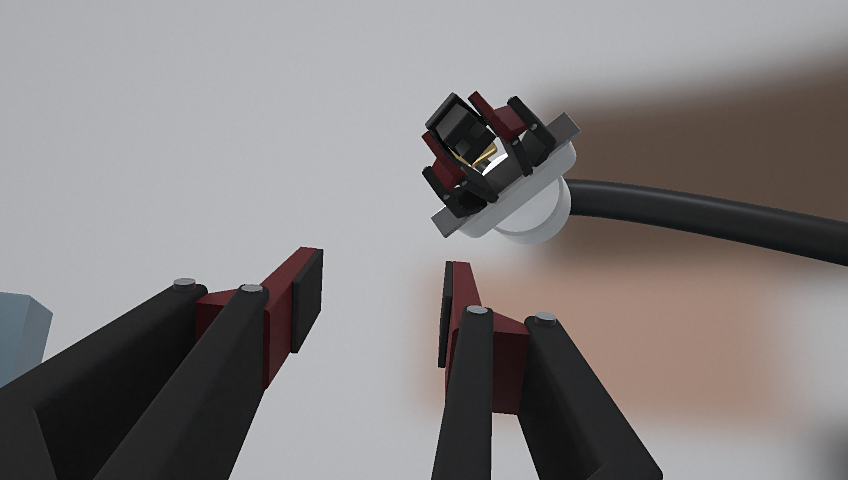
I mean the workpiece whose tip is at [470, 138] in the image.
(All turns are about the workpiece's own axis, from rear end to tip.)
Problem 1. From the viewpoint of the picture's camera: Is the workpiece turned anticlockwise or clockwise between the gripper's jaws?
Anticlockwise
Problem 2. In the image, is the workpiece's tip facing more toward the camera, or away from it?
Toward
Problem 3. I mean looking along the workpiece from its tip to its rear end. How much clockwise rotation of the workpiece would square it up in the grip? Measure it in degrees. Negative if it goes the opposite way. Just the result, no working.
+10
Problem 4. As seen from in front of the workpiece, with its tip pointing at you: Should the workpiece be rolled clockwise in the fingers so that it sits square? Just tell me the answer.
Yes
